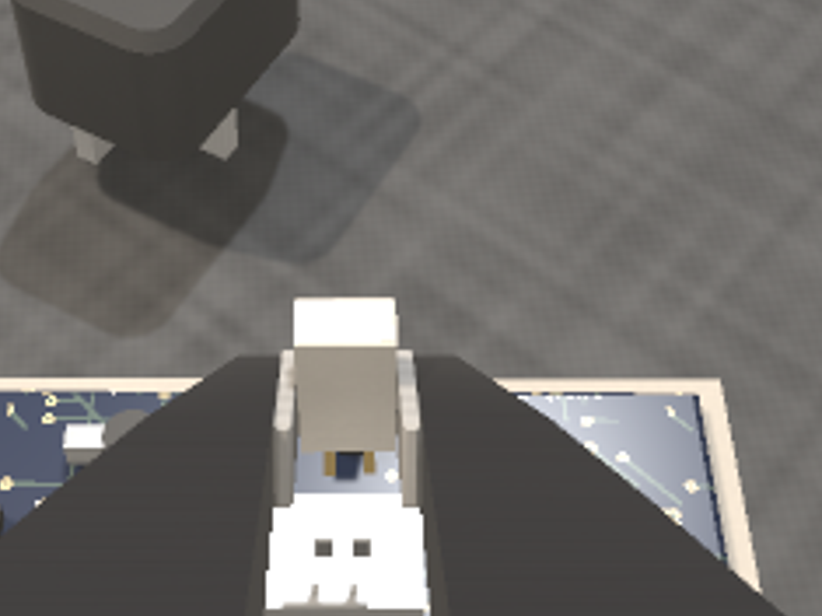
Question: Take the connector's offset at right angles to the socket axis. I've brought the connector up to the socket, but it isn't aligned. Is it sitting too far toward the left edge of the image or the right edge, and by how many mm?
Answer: The right edge, 1 mm

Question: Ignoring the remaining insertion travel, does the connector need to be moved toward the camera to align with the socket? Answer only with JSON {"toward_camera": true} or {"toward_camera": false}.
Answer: {"toward_camera": true}

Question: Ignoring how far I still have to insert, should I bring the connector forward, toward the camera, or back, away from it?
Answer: I should bring it forward.

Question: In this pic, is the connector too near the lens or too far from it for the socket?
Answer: Too far
